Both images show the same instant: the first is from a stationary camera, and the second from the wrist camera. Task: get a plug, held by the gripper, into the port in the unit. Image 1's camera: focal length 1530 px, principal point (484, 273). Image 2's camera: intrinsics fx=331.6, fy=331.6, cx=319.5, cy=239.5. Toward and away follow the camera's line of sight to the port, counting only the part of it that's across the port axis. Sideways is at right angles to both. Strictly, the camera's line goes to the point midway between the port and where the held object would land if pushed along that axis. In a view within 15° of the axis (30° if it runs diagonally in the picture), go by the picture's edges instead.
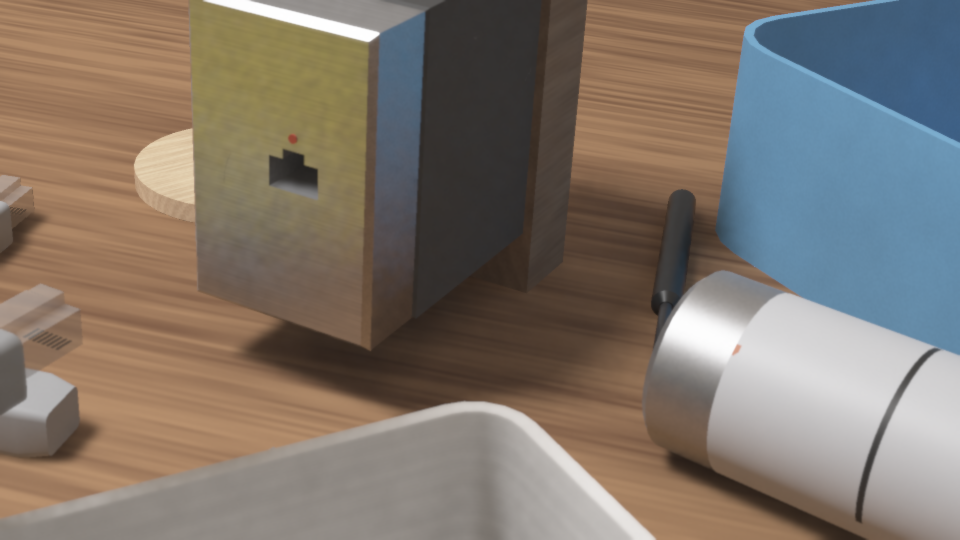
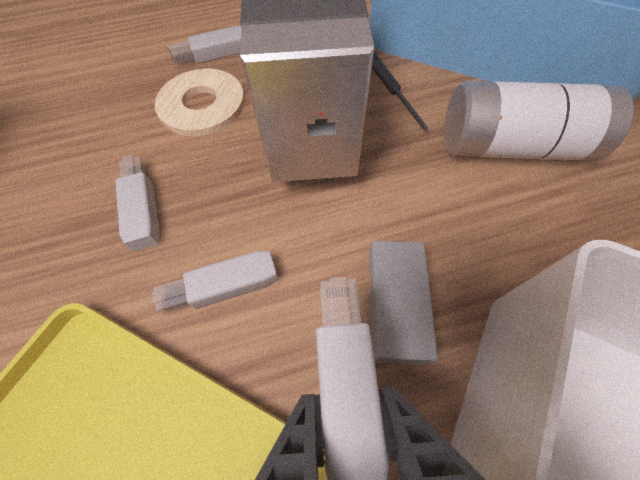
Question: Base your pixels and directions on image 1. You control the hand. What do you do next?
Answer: It's lined up and straight, so push it straight in.
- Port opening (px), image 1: (293, 177)
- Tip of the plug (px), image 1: (55, 316)
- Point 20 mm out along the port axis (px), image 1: (233, 212)
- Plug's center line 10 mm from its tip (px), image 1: (12, 341)
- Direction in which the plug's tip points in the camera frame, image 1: [0.48, -0.38, 0.79]
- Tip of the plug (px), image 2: (337, 282)
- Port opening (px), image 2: (321, 129)
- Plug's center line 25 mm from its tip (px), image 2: (345, 362)
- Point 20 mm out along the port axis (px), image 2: (325, 166)
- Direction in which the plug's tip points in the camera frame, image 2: [-0.07, -0.89, 0.45]
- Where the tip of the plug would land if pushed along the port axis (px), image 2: (321, 129)
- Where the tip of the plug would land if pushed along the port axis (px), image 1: (293, 177)
